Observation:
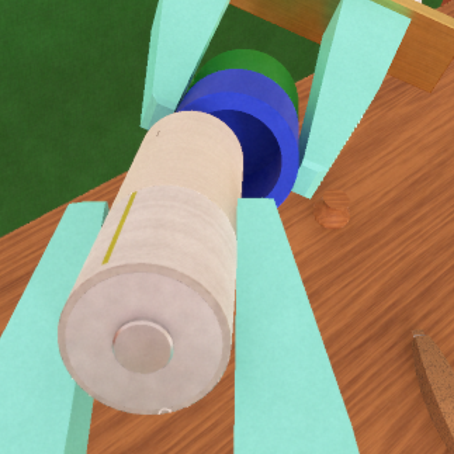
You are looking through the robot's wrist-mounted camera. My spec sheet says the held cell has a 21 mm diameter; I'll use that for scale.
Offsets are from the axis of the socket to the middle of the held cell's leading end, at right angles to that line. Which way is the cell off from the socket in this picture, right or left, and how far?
Left, 7 mm
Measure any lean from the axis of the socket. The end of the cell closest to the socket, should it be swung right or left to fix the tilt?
It should be swung right.
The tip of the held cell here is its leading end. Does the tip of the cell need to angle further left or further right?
Further right
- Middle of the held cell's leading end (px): x=191, y=160
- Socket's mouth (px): x=229, y=161
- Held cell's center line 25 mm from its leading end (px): x=179, y=205
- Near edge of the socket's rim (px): x=245, y=112
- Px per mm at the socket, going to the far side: 4.5
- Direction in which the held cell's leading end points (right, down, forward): [0.01, -0.35, 0.94]
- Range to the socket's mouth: 16.8 cm
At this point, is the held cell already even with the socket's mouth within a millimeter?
No
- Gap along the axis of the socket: 6 mm
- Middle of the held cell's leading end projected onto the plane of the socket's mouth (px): x=195, y=151
